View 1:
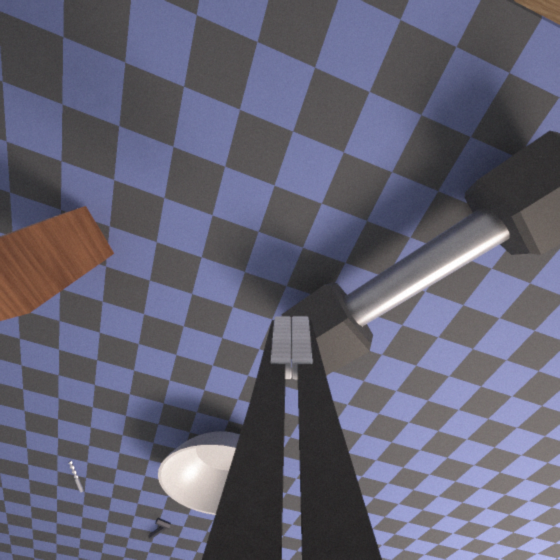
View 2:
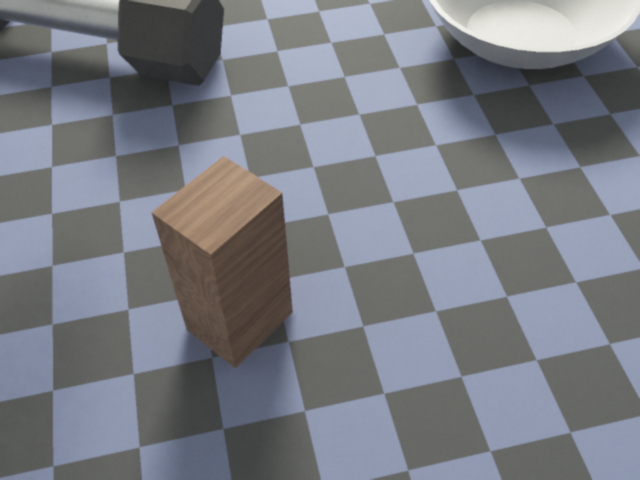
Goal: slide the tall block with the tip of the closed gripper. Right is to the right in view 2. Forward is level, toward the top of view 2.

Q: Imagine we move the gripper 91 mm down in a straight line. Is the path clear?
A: No
